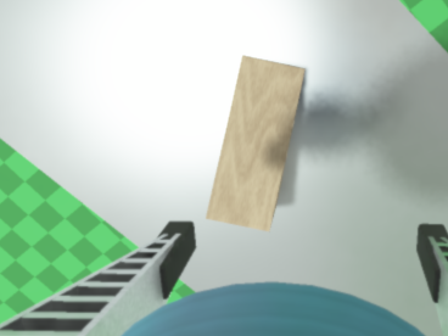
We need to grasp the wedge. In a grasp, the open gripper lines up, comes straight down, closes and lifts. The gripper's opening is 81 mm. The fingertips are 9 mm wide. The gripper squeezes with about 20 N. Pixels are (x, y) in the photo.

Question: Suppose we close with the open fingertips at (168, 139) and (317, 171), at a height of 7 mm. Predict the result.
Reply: It's held firmly, and lifts cleanly.
